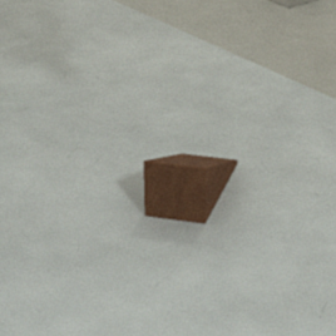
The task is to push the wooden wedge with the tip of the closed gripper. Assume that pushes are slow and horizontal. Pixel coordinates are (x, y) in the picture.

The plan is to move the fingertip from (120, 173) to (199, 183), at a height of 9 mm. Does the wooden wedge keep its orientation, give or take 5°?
No
